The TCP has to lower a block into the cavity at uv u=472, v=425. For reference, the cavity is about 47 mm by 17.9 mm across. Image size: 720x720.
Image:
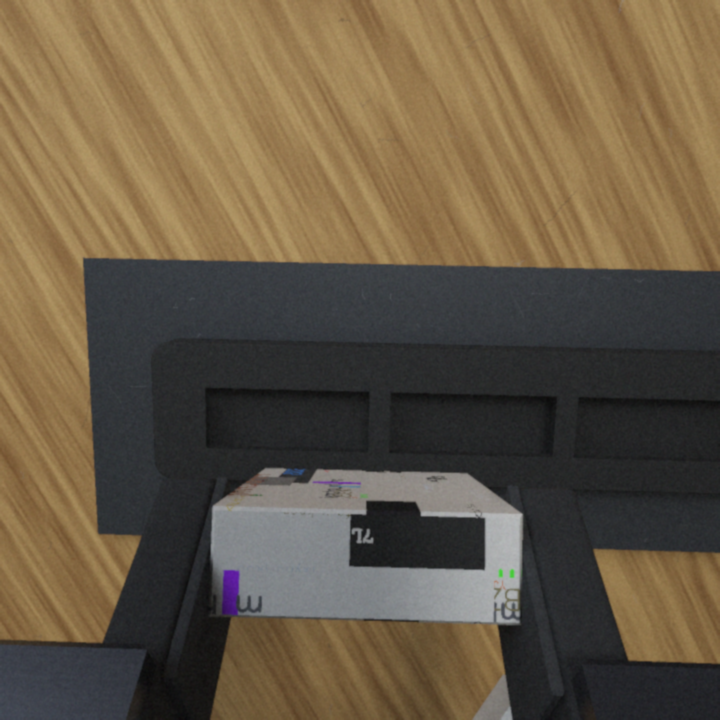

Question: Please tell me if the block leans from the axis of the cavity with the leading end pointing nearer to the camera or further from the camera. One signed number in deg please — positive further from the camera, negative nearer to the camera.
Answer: 12
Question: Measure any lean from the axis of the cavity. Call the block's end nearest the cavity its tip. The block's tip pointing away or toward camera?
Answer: away
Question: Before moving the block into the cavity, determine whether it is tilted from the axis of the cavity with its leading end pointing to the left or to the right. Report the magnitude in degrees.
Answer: 4° left
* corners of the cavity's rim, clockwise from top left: (390, 392), (557, 396), (552, 457), (388, 453)
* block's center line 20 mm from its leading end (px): (365, 526)
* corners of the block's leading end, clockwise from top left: (268, 470), (464, 475), (463, 541), (266, 536)
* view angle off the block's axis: 11°
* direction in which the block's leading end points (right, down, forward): [0.01, 0.07, 1.00]
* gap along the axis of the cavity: 38.2 mm
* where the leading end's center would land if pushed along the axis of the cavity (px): (367, 451)
